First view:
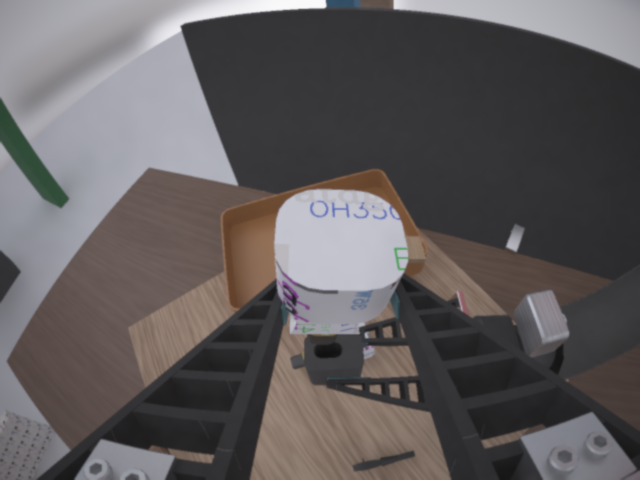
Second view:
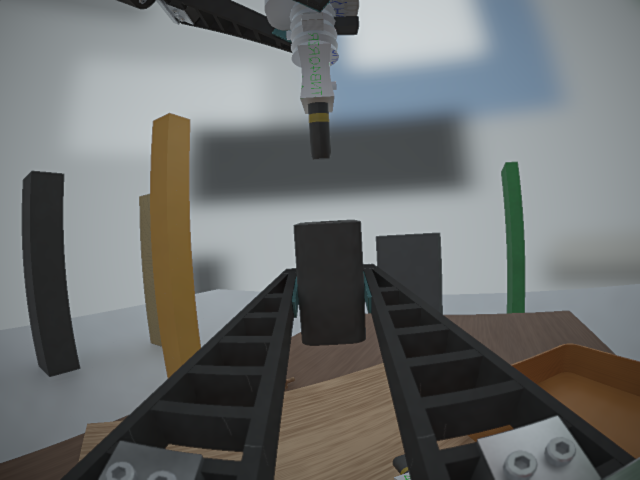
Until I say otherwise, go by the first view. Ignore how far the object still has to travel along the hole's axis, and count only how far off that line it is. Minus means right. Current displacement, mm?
3 mm
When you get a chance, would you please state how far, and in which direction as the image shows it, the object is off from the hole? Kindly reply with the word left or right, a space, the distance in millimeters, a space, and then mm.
left 3 mm
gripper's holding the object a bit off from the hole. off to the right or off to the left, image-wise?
to the left
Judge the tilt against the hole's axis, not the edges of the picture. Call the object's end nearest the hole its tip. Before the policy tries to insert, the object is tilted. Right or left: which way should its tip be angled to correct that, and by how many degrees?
Right, 7.0 degrees
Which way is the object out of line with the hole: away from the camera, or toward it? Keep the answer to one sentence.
It is out of line toward the camera.
